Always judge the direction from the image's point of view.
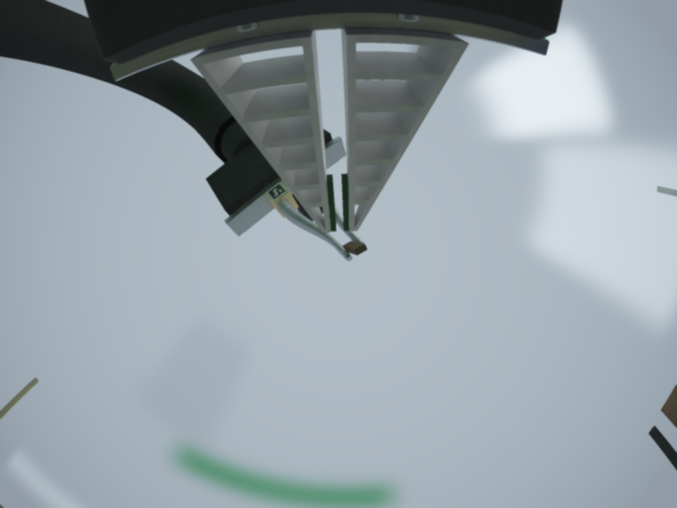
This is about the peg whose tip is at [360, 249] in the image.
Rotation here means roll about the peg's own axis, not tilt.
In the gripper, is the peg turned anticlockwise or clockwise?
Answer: clockwise
